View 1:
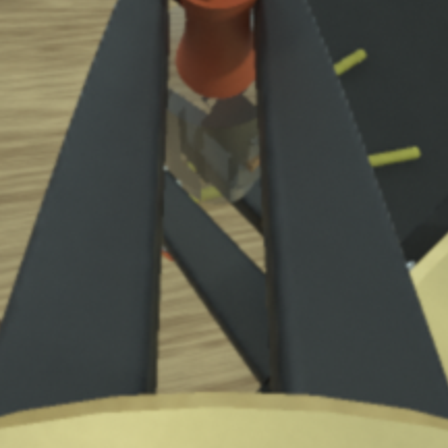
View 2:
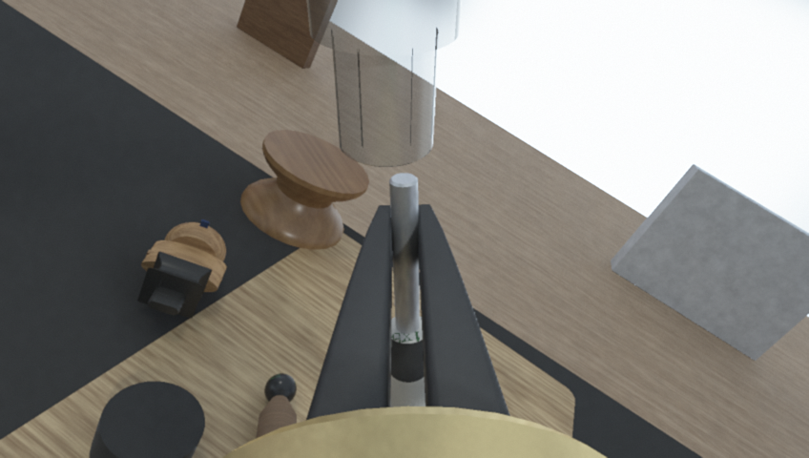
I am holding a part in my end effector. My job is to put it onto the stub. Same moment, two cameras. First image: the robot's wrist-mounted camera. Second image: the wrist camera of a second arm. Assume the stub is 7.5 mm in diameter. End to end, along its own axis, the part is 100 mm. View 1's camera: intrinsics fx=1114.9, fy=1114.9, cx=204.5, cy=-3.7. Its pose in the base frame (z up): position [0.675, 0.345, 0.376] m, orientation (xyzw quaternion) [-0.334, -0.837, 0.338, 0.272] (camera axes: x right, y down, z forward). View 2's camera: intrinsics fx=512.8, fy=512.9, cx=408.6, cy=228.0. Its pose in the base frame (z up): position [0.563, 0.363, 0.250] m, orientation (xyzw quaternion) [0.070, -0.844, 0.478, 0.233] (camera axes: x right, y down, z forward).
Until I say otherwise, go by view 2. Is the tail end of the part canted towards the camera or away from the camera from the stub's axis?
towards
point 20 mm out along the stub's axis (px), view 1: (93, 37)
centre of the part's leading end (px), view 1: (217, 165)
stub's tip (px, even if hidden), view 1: (110, 76)
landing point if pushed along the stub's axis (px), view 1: (229, 210)
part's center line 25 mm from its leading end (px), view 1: (217, 120)
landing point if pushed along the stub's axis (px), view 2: (392, 275)

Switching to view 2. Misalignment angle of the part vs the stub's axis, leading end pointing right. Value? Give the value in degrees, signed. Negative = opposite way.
-2

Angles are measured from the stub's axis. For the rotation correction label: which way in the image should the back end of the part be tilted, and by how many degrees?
Left, 2°
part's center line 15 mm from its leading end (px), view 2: (385, 52)
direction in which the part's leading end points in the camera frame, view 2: [-0.02, 0.79, 0.62]
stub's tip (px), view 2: (403, 178)
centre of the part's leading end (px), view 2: (386, 143)
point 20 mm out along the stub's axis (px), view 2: (401, 103)

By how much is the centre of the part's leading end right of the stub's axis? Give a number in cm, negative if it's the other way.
-0.32

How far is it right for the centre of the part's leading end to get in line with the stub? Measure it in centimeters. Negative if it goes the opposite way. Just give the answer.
0.32

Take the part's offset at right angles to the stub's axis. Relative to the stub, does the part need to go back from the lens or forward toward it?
Back from the lens, 41.0 mm.

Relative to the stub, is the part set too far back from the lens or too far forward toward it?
Too far forward toward the lens, 41.0 mm.

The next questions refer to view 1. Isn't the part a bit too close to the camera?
Yes

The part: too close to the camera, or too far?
Too close

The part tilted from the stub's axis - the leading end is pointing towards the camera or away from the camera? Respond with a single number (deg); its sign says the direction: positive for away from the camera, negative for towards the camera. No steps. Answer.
4

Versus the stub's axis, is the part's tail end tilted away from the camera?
no
